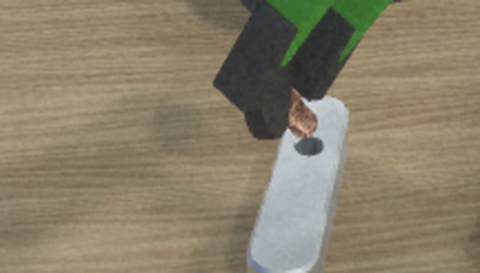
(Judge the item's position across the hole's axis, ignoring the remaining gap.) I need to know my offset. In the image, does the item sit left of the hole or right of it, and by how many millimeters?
Left of it, 2 mm

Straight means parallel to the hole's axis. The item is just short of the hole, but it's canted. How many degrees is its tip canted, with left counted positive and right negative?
-20°

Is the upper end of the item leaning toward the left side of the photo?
Yes

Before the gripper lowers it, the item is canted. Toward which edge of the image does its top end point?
Left

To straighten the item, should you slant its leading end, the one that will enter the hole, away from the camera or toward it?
toward

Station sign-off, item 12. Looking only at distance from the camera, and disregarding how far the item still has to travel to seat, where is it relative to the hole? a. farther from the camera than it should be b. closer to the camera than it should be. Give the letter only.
b
